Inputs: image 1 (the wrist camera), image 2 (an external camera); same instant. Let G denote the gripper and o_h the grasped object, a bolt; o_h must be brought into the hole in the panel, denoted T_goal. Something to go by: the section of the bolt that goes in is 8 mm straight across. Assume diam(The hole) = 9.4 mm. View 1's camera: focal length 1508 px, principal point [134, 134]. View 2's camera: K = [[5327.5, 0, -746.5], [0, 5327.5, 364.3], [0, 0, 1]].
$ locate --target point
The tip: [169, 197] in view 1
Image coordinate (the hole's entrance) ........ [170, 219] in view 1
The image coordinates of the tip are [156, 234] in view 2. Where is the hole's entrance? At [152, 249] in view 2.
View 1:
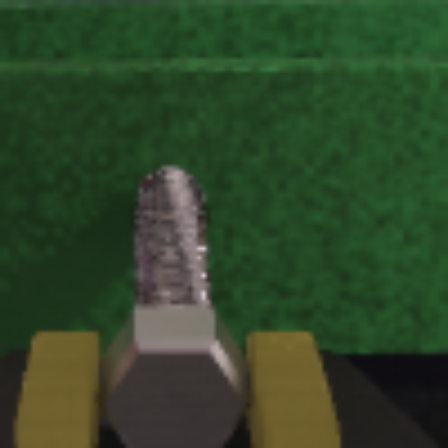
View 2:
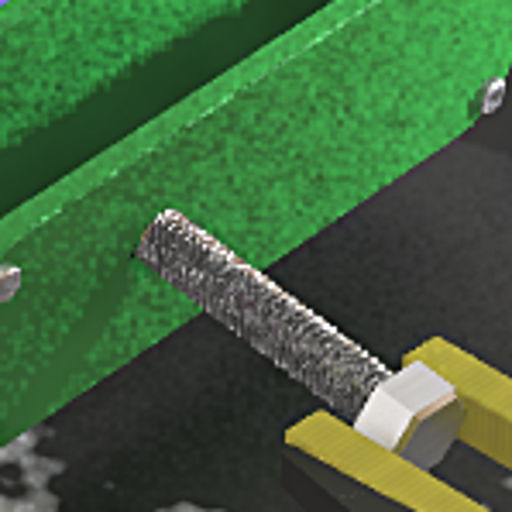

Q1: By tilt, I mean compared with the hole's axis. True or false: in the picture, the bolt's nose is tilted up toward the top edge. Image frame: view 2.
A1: True
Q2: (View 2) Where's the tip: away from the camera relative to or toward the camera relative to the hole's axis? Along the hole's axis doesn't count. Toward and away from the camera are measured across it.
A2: Toward
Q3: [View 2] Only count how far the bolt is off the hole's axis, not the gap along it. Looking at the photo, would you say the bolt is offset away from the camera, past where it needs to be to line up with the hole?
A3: No
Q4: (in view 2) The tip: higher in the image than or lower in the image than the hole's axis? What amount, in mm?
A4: Higher, 1.9 mm
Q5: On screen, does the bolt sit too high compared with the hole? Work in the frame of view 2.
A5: Yes
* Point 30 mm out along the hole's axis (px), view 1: [188, 337]
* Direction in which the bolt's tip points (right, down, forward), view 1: [0.01, -0.37, 0.93]
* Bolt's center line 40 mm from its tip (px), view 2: [395, 414]
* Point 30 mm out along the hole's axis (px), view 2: [338, 373]
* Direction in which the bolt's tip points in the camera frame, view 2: [-0.63, -0.56, 0.55]
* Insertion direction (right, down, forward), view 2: [-0.66, -0.52, 0.54]
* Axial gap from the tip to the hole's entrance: 0.4 mm
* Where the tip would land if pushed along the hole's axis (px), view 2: [154, 232]
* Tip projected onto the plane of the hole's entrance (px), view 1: [169, 196]
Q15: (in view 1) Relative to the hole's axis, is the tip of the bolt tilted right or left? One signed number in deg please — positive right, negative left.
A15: +3
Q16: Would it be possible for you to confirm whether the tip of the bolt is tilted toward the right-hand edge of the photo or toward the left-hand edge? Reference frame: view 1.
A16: It is tilted toward the right-hand edge.
